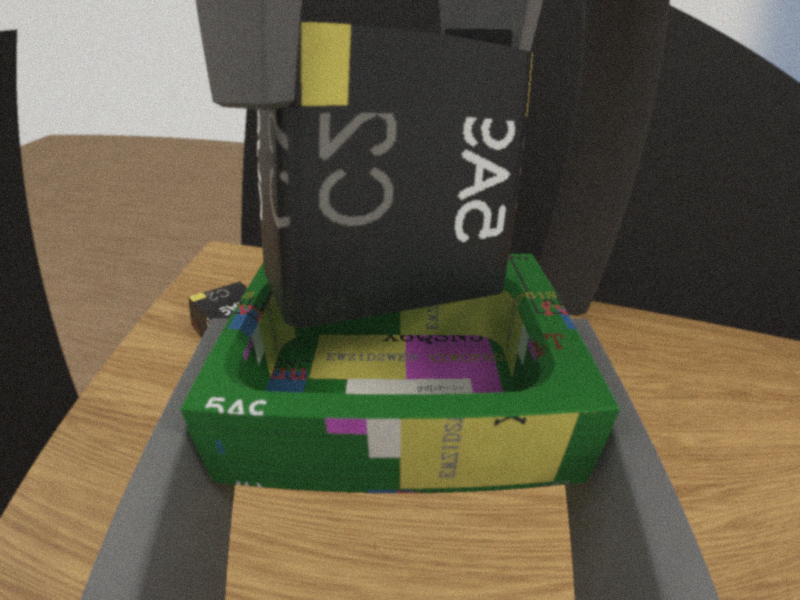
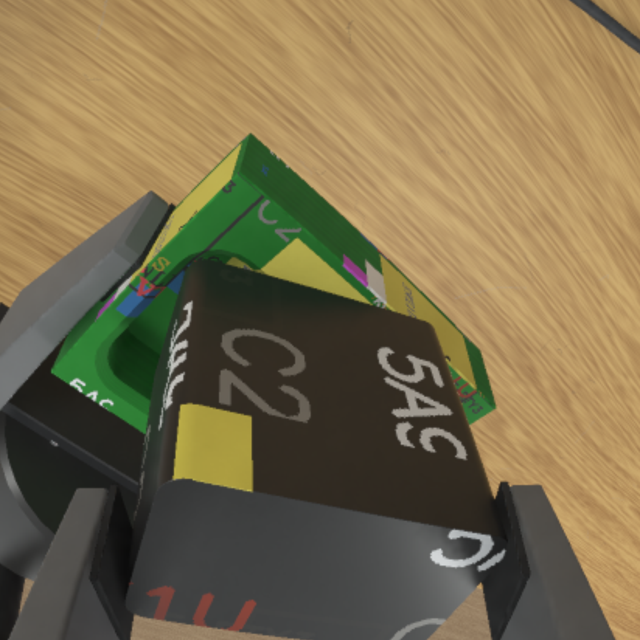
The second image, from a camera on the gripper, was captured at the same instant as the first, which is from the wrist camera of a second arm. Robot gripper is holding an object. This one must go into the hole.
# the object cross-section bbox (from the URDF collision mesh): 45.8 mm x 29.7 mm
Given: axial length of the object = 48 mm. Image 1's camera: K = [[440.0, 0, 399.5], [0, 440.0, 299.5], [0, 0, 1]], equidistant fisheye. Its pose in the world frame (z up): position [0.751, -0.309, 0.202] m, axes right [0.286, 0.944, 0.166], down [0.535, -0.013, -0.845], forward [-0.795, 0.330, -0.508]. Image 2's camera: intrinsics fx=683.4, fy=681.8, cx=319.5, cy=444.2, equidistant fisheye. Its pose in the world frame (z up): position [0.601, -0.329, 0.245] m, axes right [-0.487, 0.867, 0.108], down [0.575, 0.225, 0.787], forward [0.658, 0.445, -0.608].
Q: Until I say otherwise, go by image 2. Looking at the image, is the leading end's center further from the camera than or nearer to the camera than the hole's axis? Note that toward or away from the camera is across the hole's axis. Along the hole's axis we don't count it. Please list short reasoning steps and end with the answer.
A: Image 2: leading end at (293, 357), hole at (256, 391)
Image 1: leading end at (380, 278), hole at (389, 319)
Let g be the gap along the axis, d the offset away from image 2's camera, and s the offset to the right in image 2
s ≈ 6.2 mm
In image 2 it looks -6.8 mm out along the axis: 0.65 g + 0.76 d - 0.03 s = -6.8
In image 1 it looks 8.7 mm out along the axis: 0.84 g - 0.43 d + 0.34 s = 8.7
Solving: g = 2.4 mm, d = -10.7 mm
So: nearer

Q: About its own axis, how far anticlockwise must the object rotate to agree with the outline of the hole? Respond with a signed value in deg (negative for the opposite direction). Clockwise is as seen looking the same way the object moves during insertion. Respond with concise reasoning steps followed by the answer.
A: Across its leading end, its midline runs from (168, 326) to (406, 386)
Matched to the hole, that would run from (194, 284) to (376, 419)
So it's rolled about 25° anticlockwise
So: -25

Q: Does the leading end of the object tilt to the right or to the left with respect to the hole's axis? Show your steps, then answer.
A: Leading end at (293, 357)
30 mm back along its center line: (304, 480)
If it were straight, that would be at (286, 482)
The difference has a component of 16.9 px to the right
At about 6.8 px/mm, that's 16.9 / 6.8 = 2.5 mm
Its rear end leans asin(2.5 / 30) = 5° that way, so its leading end points to the left
So: left

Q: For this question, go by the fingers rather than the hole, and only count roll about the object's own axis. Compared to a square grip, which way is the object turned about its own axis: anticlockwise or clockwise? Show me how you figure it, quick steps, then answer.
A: Across its leading end, its midline runs from (168, 326) to (406, 386)
Square in the fingers, that would run from (166, 364) to (418, 352)
So it's rolled about 21° clockwise
So: clockwise

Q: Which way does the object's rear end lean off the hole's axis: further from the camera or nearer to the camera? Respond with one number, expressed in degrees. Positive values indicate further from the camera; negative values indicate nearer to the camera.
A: -1

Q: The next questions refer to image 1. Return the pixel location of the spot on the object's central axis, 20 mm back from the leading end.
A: (384, 184)

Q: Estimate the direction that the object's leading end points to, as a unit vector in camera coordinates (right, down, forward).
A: [-0.05, 0.89, 0.45]

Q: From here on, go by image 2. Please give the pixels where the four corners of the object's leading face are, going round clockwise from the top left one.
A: (190, 254), (442, 326), (374, 440), (150, 389)

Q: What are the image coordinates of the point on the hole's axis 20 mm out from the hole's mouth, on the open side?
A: (248, 467)

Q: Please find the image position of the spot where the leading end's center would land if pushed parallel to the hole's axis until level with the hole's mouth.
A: (293, 349)

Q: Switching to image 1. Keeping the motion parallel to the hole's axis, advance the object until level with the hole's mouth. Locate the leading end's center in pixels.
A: (380, 288)
